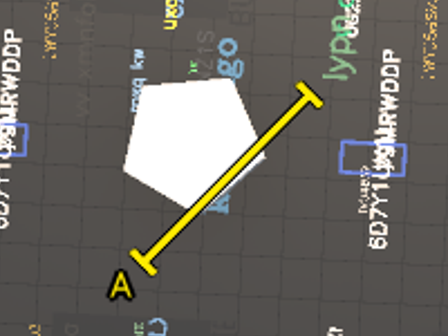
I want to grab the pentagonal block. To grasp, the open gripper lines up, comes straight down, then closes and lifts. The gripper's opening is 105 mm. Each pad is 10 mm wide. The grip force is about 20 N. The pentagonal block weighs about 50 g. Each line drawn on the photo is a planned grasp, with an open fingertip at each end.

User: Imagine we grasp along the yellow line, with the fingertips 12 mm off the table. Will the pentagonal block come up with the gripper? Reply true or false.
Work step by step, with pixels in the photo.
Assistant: Open fingertips: [143, 262] and [309, 94]
Way in: clear.
The fingers overlap it by 11 mm from their tips.
Width at the pads: 44 mm
Once gripped, the pads press on it about 20° from head-on.
Weight: about 50 g
Center of mass: [193, 142], 23 mm horizontally from the middle of where it's gripped
The pads can hold that.
Answer: true
